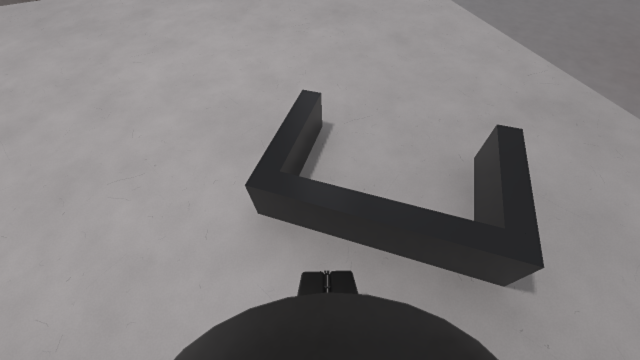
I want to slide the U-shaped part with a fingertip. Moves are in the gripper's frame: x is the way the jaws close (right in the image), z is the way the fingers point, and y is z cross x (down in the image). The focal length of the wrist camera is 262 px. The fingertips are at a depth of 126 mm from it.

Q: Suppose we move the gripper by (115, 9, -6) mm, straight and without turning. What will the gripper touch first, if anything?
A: Nothing

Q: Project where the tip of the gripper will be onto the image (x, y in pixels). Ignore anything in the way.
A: (582, 302)

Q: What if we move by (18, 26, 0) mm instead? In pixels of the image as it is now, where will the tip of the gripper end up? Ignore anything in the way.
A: (365, 334)

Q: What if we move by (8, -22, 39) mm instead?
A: (337, 220)

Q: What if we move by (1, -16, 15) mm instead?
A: (328, 241)
